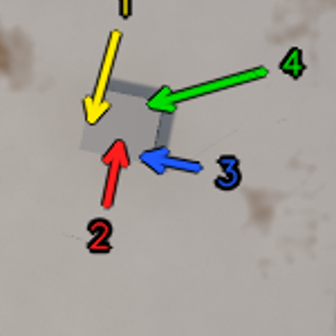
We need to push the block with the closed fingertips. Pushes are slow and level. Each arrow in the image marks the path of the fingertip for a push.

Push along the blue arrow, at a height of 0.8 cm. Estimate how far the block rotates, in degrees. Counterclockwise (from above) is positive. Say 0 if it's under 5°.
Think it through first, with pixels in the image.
The push goes from (197, 167) to (145, 157).
In the image, it goes mostly left.
The center of mass is at (123, 125).
The push's line passes below the center of mass.
Pushing left, below the center of mass, turns it clockwise.
Answer: -24
